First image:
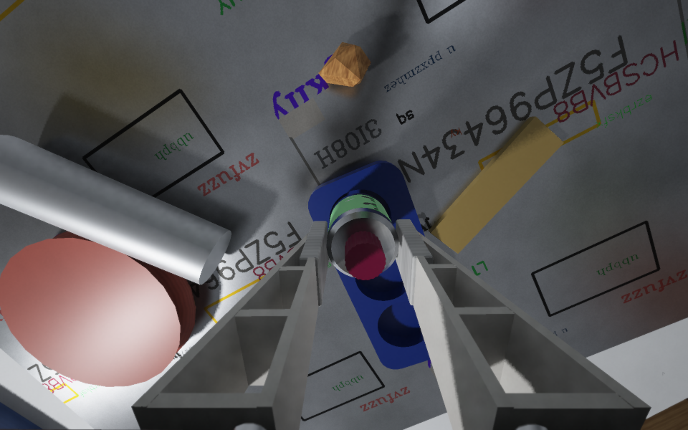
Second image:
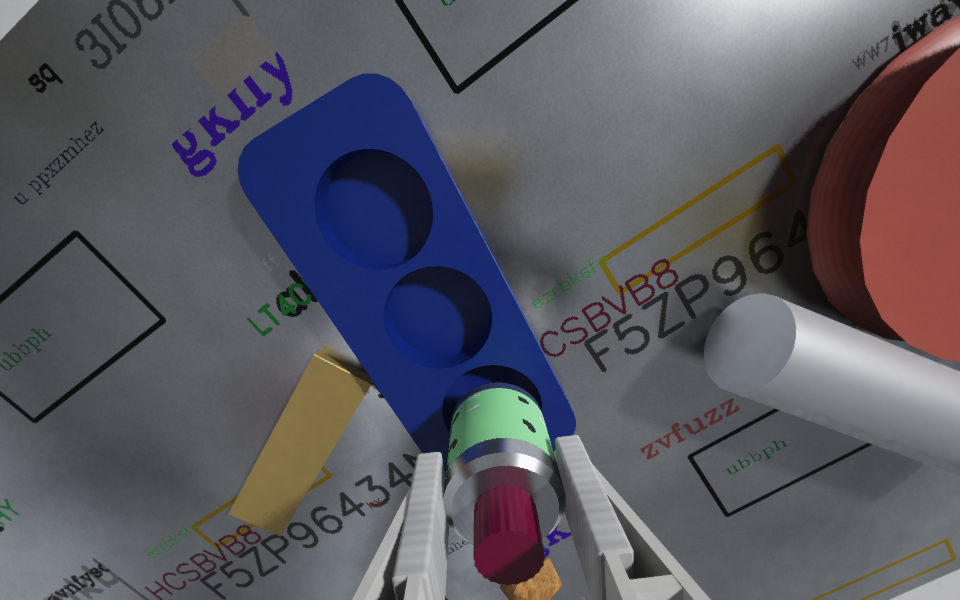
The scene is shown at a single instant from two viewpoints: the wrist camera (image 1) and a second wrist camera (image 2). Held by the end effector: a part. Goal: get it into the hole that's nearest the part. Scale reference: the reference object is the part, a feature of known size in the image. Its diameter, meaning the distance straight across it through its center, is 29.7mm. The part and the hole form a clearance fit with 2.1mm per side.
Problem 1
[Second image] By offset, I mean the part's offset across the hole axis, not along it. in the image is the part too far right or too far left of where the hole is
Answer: too far right

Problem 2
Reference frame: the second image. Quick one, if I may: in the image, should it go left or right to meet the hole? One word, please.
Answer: left

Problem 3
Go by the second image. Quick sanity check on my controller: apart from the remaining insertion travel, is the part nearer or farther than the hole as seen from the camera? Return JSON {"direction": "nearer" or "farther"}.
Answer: {"direction": "farther"}

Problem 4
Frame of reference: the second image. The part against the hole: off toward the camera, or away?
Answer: away

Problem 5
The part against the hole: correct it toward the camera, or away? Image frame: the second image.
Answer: toward the camera
